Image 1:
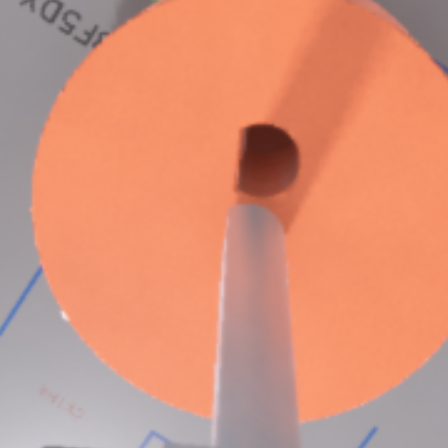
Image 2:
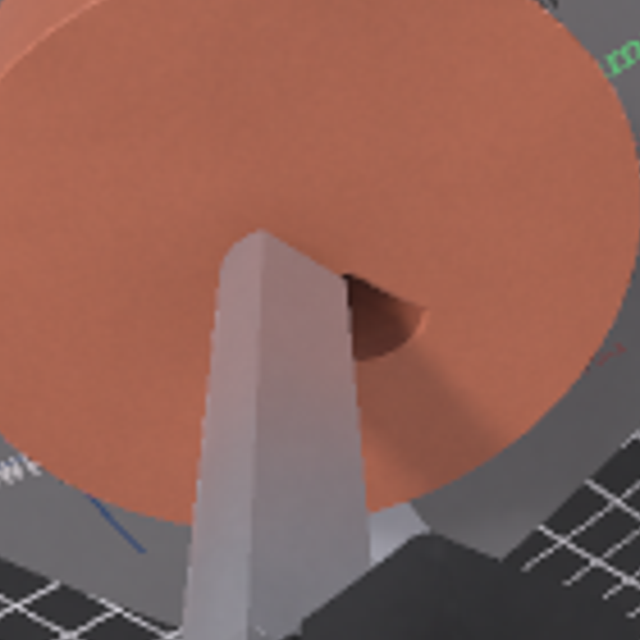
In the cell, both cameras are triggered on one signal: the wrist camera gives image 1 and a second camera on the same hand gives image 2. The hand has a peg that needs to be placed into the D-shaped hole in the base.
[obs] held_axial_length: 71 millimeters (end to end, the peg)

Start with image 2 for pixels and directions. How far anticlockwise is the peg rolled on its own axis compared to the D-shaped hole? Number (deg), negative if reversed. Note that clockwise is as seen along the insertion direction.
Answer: 0.0
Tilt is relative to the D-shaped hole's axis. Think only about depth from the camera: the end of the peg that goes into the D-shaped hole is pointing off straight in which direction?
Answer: Away from the camera
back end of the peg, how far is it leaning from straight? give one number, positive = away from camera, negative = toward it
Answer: -3.3°
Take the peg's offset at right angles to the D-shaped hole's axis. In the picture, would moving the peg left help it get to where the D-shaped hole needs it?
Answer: No
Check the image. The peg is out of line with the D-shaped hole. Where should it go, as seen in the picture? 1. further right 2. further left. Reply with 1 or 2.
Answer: 1
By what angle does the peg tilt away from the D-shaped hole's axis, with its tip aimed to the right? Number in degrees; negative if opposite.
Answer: 7.7
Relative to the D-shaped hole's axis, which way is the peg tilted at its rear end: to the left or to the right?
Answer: Left
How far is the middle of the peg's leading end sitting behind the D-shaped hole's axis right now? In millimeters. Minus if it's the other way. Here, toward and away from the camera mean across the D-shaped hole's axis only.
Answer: -9.4
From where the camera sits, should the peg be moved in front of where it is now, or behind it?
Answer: behind
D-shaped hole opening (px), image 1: (261, 161)
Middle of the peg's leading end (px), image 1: (246, 238)
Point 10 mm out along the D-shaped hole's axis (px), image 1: (258, 183)
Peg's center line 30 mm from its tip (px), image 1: (245, 374)
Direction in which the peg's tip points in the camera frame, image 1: [0.00, -0.27, 0.96]
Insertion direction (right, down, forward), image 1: [0.06, -0.14, 0.99]
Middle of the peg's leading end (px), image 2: (282, 278)
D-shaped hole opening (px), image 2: (366, 319)
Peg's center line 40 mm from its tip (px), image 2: (280, 613)
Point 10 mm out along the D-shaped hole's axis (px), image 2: (389, 381)
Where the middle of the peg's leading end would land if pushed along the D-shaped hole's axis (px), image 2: (279, 265)
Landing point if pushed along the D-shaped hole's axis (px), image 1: (247, 232)
